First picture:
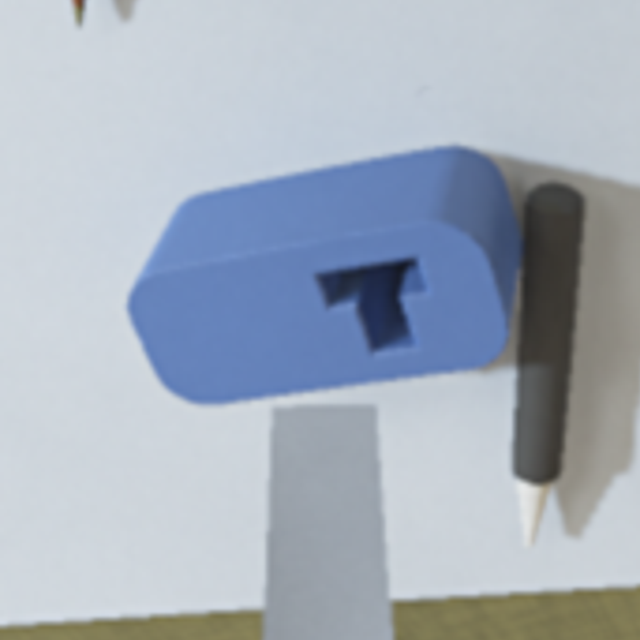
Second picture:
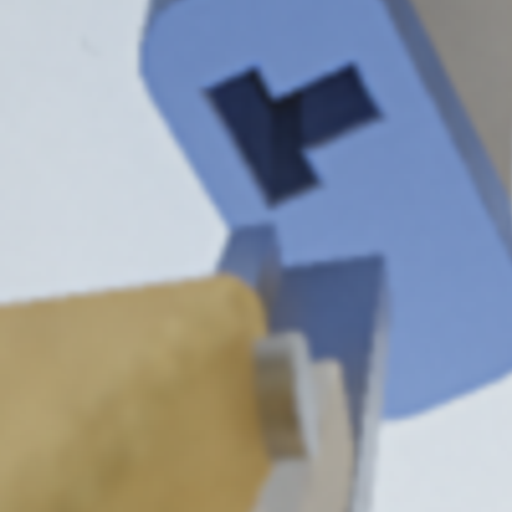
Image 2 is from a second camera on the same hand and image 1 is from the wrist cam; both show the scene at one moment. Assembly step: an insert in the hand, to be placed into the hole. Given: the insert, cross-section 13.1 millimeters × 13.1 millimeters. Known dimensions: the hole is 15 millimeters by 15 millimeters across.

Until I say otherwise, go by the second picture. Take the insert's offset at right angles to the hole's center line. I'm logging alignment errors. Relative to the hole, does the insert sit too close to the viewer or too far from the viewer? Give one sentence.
It sits too far from the viewer.

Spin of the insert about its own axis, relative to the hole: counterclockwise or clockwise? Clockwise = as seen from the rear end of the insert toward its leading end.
clockwise

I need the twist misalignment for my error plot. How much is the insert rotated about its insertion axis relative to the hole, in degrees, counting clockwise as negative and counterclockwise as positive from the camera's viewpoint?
-17°

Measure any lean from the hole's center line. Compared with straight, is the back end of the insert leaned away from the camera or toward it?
Toward the camera
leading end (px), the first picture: (324,445)
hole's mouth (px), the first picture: (380,309)
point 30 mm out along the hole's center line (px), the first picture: (342,439)
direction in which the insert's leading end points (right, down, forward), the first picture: [-0.01, -0.70, 0.71]
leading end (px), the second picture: (315,287)
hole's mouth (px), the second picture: (302,119)
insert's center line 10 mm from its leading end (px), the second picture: (306,326)
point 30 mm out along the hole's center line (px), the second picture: (306,260)
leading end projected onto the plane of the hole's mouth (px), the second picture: (310,137)
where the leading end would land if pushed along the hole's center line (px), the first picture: (366,310)

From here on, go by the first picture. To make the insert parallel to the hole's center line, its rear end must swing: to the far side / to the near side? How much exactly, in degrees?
far side, 6°

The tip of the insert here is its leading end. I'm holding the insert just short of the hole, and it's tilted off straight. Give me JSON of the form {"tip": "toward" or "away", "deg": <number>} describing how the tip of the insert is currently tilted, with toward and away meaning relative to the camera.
{"tip": "away", "deg": 6}
